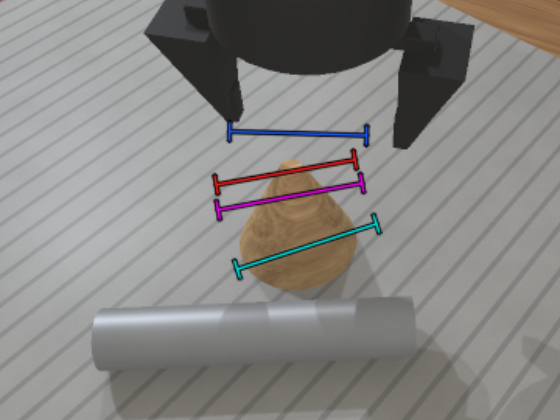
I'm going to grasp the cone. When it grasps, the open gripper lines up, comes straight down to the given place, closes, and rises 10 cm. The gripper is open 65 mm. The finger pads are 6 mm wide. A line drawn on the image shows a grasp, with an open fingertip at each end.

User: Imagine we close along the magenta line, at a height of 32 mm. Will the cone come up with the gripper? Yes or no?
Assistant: Yes
